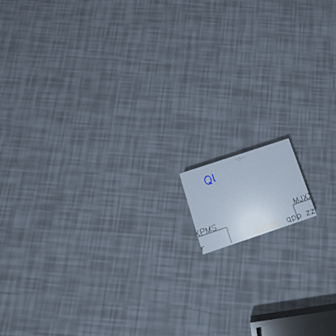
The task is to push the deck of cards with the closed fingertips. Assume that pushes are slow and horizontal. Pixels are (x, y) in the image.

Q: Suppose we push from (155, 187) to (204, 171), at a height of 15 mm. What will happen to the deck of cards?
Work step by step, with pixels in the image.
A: In the image, it goes mostly right.
The center of mass is at (247, 195).
The push's line passes above the center of mass.
Pushing right, above the center of mass, turns it clockwise.
Answer: It slides, and turns clockwise by about 15° (seen from above).
